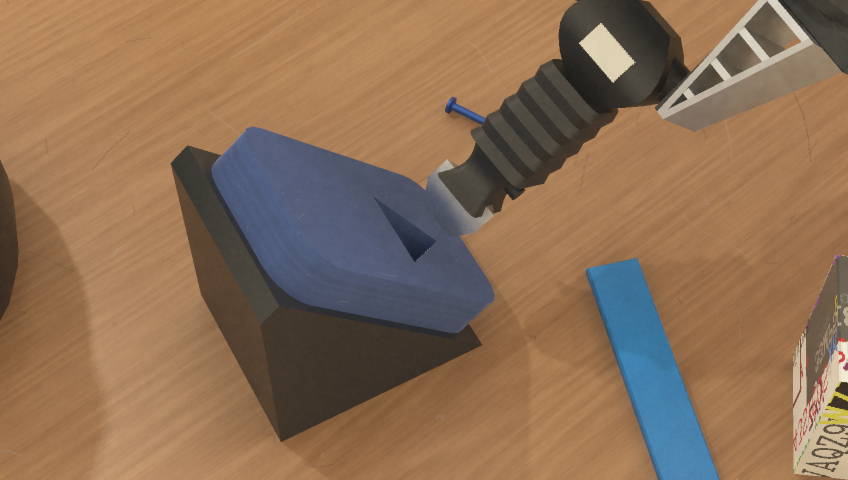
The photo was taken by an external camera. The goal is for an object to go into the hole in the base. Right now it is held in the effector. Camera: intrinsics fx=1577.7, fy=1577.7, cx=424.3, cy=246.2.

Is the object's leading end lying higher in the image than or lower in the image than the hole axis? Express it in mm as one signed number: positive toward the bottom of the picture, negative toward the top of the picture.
3.7
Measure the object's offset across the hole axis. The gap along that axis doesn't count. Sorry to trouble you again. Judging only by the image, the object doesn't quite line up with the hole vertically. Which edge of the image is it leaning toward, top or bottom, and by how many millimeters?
Bottom, 3.7 mm
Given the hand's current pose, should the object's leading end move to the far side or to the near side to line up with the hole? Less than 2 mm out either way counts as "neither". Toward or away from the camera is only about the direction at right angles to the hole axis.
neither
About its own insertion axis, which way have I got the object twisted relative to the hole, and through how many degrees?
Counterclockwise, through 20 degrees.
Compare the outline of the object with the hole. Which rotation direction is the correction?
Clockwise
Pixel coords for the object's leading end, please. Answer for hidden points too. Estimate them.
(440, 219)
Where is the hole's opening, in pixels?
(408, 233)
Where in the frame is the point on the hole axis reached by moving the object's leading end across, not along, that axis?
(430, 211)
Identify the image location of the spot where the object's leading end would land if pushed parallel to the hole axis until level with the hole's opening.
(417, 241)
